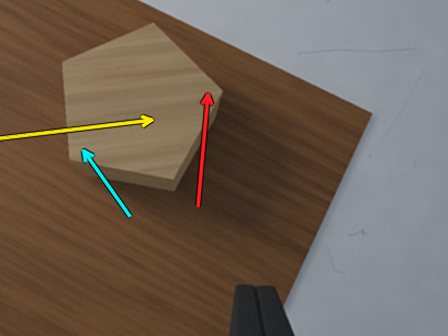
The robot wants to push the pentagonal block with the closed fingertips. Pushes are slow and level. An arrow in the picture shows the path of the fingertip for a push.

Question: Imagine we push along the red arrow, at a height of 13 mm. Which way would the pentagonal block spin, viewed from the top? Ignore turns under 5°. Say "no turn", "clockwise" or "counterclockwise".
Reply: counterclockwise
